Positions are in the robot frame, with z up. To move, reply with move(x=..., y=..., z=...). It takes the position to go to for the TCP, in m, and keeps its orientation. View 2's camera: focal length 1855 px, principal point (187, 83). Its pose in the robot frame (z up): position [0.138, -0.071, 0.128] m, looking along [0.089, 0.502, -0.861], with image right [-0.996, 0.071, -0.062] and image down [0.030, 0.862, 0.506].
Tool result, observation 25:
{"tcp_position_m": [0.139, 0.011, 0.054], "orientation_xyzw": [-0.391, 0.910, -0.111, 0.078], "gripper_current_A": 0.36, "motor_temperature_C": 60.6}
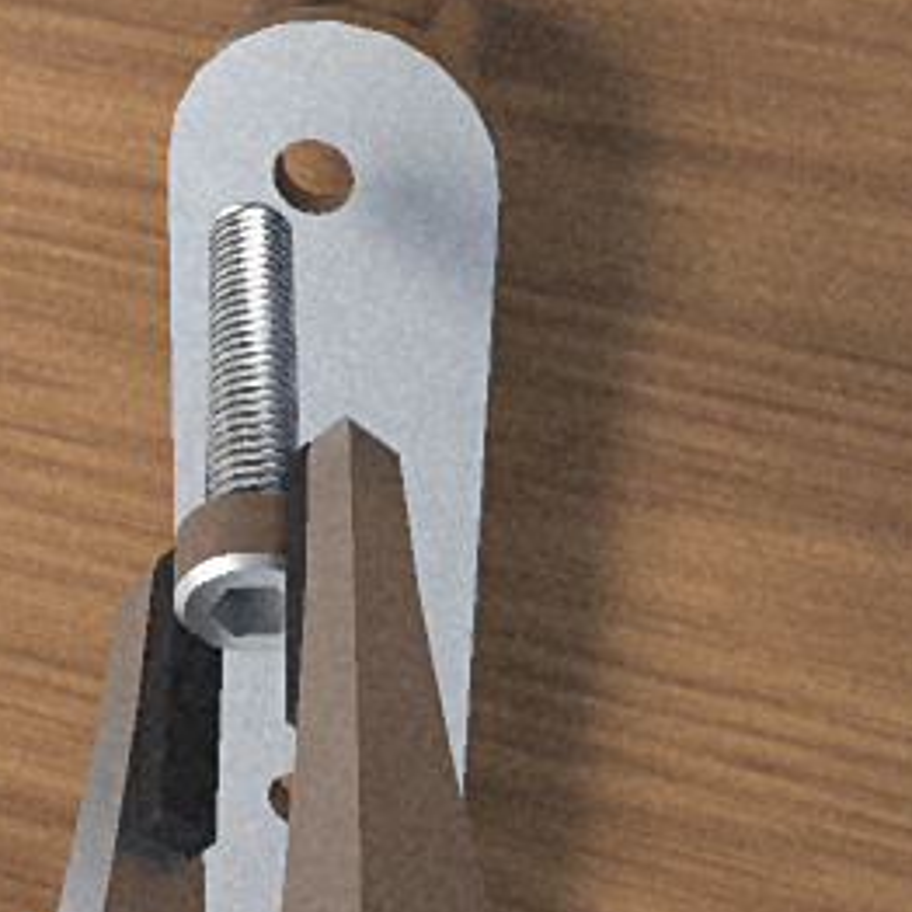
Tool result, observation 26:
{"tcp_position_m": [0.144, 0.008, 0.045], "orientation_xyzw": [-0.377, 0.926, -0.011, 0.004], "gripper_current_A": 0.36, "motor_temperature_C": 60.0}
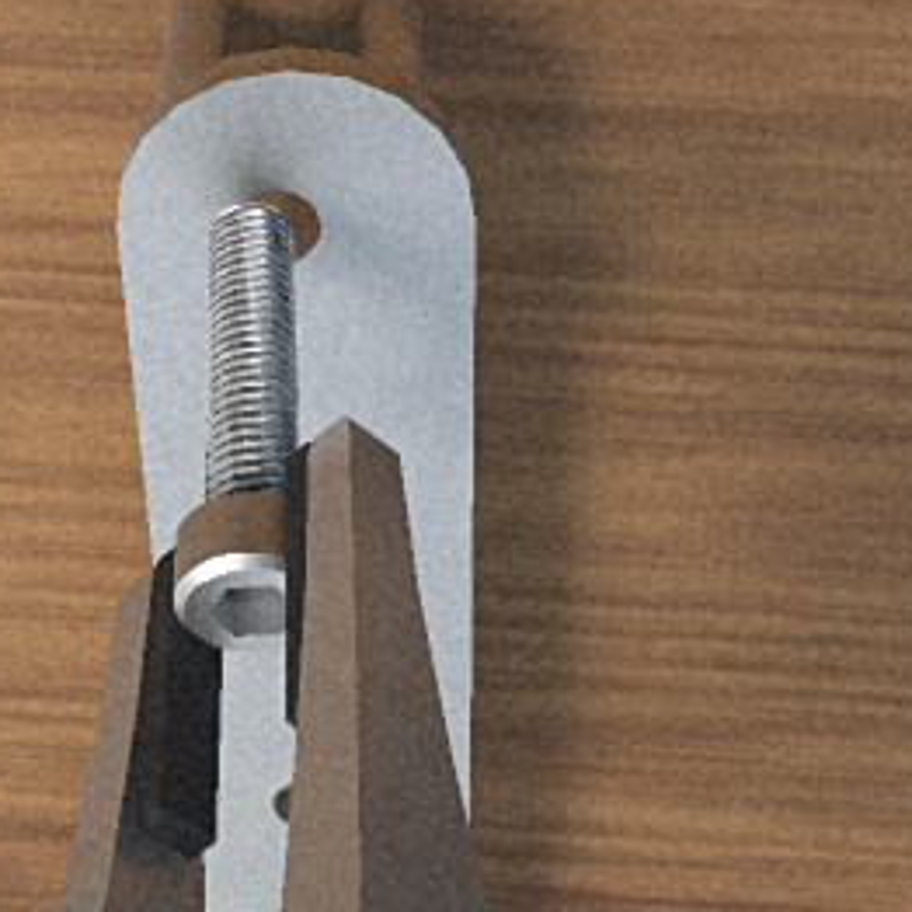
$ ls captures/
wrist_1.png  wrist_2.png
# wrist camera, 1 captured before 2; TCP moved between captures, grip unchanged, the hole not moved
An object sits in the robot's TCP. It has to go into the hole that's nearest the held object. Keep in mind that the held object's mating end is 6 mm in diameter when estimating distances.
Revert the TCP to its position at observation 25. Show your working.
Now at [0.144, 0.008, 0.045]
Move by [-0.005, 0.003, 0.009]
x: 0.144 - 0.005 = 0.139
y: 0.008 + 0.003 = 0.011
z: 0.045 + 0.009 = 0.054
=> move(x=0.139, y=0.011, z=0.054)
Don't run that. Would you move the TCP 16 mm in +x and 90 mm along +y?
move(x=0.160, y=0.098, z=0.045)
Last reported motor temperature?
60.0 C
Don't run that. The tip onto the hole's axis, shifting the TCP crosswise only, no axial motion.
move(x=0.142, y=0.010, z=0.045)
